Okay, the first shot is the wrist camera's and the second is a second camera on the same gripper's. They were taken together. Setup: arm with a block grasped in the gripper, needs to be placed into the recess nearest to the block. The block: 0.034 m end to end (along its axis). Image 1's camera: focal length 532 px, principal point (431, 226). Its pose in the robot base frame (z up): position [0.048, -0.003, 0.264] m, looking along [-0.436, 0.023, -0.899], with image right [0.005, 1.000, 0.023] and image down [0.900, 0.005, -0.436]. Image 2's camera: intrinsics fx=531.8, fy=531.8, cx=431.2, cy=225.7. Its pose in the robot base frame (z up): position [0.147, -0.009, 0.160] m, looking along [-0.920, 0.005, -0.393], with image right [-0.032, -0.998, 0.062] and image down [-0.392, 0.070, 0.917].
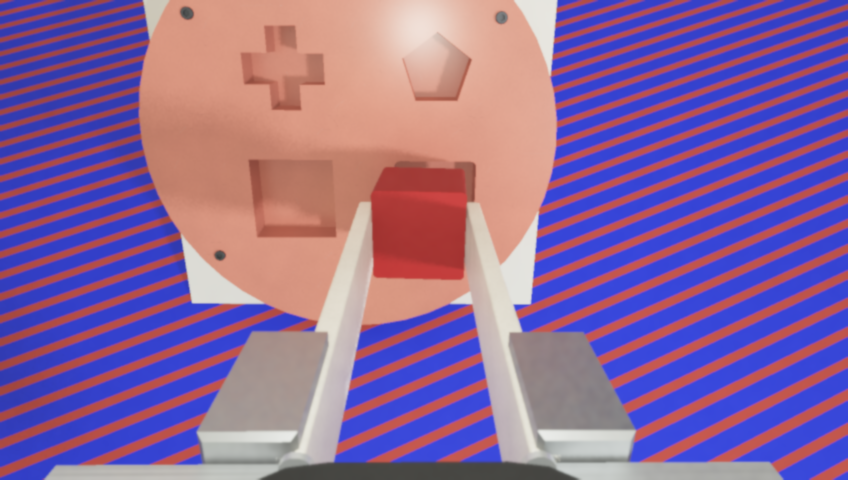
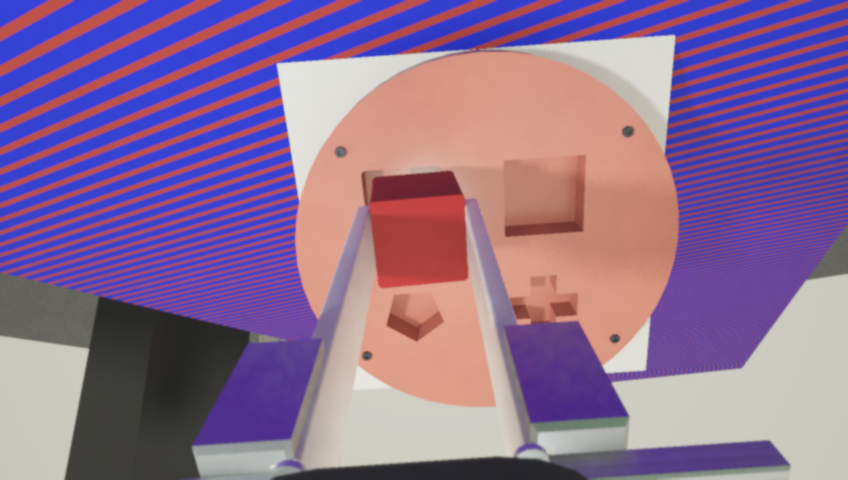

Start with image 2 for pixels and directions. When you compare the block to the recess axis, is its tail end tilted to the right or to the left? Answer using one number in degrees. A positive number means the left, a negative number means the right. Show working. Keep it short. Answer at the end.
Leading end at (416, 212)
30 mm back along its center line: (419, 238)
If it were straight, that would be at (415, 238)
The difference has a component of 4.4 px to the right
At about 2.7 px/mm, that's 4.4 / 2.7 = 1.6 mm
Its tail end leans asin(1.6 / 30) = 3° that way, so its leading end points to the left
=> -3

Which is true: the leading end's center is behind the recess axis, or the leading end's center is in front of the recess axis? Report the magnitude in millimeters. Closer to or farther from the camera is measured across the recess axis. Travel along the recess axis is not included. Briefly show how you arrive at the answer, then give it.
Image 2: leading end at (416, 212), recess at (404, 206)
Image 1: leading end at (423, 206), recess at (434, 200)
Let g be the gap along the axis, d the offset away from image 2's camera, and s the offset to the right in image 2
s ≈ 5.1 mm
In image 2 it looks 1.9 mm out along the axis: 0.32 g + 0.95 d - 0.03 s = 1.9
In image 1 it looks 2.3 mm out along the axis: 0.3 g - 0.93 d - 0.22 s = 2.3
Solving: g = 8.9 mm, d = -0.8 mm
=> 0.8 mm in front
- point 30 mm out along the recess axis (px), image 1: (436, 224)
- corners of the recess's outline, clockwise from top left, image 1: (394, 161), (476, 161), (473, 237), (395, 237)
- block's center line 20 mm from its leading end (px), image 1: (420, 223)
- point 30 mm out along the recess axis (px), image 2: (402, 231)
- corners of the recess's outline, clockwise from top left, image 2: (360, 171), (441, 165), (446, 240), (369, 246)
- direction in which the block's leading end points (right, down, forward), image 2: [-0.07, -0.35, 0.94]
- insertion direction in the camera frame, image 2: [-0.02, -0.35, 0.94]
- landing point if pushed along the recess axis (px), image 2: (416, 205)
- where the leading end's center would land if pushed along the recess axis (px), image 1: (423, 200)

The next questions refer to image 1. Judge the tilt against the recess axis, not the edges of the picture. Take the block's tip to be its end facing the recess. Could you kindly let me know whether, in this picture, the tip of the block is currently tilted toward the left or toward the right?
The tip is tilted toward the right.

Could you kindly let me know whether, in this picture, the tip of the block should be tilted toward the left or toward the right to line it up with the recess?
The tip should be tilted toward the left.
